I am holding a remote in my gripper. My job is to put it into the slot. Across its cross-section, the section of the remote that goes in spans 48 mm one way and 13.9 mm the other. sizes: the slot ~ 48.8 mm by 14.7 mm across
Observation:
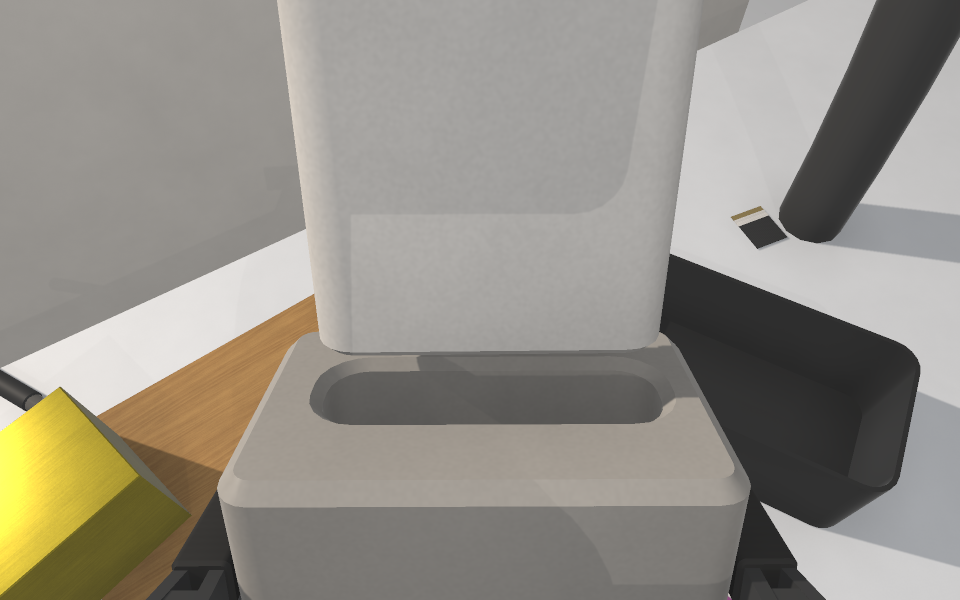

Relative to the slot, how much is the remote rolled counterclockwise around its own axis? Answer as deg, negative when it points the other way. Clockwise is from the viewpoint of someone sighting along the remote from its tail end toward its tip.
1
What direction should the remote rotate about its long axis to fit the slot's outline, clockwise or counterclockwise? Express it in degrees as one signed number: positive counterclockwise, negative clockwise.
-1
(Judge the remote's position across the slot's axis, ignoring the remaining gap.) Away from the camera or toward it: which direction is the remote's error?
Away from the camera.
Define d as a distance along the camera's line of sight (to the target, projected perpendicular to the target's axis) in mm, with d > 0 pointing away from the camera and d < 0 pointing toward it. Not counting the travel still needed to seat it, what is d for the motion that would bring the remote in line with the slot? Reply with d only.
-3.5
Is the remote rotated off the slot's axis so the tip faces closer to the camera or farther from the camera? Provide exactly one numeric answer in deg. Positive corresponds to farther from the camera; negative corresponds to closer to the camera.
2
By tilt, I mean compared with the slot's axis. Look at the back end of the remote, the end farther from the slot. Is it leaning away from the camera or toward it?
Toward it
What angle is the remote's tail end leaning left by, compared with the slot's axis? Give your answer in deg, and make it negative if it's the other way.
0
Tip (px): (489, 334)
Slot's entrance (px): (492, 387)
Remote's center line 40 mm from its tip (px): (490, 39)
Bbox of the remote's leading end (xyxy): [332, 314, 646, 355]
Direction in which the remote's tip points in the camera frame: [0.00, 0.89, 0.45]
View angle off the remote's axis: 60 degrees
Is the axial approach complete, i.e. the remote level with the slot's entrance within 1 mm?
No
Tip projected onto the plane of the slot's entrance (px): (489, 375)
